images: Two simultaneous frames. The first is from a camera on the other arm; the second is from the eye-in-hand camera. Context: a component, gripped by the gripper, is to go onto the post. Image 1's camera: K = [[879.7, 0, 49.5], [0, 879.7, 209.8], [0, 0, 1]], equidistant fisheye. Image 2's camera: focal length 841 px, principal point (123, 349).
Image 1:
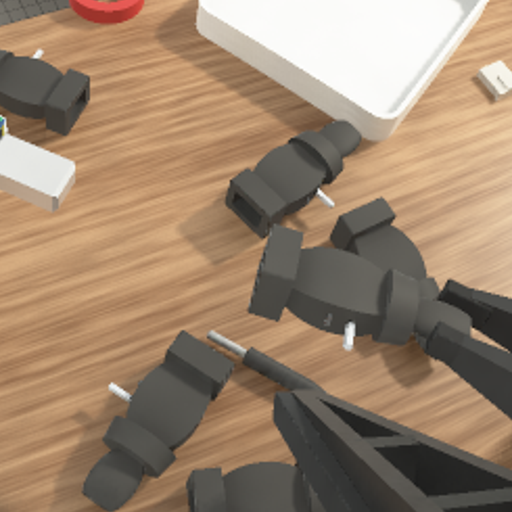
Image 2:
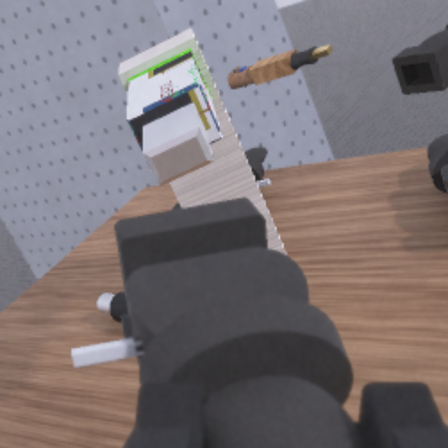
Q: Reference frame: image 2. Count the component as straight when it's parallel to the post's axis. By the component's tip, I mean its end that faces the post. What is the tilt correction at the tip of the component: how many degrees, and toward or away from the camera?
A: 2° toward the camera

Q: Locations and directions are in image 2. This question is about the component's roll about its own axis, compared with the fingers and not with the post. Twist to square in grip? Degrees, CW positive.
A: +6°

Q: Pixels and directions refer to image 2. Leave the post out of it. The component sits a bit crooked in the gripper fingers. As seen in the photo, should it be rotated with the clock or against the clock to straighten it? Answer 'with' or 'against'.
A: with

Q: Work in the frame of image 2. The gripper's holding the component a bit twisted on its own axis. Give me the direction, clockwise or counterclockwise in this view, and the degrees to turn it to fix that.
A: Clockwise, 6°

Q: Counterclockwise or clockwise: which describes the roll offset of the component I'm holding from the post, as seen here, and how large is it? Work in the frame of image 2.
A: Clockwise, 17°.

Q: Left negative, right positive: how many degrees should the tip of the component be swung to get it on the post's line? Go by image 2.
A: 7°

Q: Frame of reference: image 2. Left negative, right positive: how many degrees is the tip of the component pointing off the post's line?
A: -7°

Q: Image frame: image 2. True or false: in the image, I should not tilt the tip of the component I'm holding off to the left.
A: True

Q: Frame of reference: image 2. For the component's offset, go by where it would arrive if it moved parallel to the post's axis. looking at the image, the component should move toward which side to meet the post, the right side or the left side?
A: the right side

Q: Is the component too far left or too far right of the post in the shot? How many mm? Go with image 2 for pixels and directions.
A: Left, 1 mm

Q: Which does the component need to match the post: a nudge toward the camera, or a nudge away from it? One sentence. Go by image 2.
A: It needs a nudge away from the camera.

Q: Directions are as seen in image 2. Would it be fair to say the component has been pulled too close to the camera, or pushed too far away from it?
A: pulled
